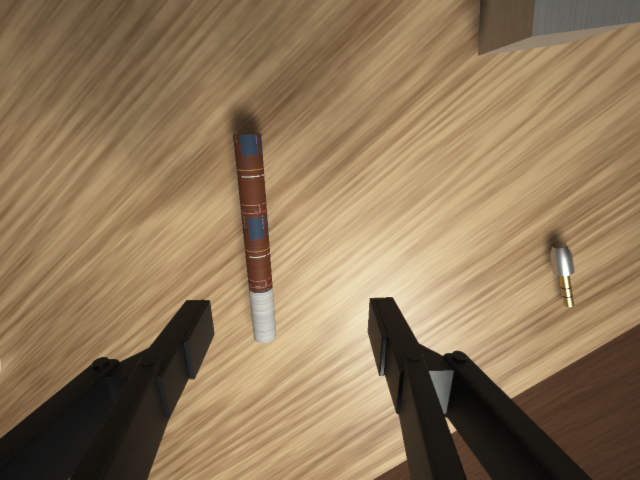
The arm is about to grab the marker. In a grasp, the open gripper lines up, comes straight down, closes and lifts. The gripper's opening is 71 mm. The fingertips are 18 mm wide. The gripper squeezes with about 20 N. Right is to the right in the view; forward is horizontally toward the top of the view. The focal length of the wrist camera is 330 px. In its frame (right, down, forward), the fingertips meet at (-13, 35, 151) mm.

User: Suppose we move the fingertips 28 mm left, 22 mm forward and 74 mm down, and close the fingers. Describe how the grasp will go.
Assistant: It's held firmly, and lifts cleanly.
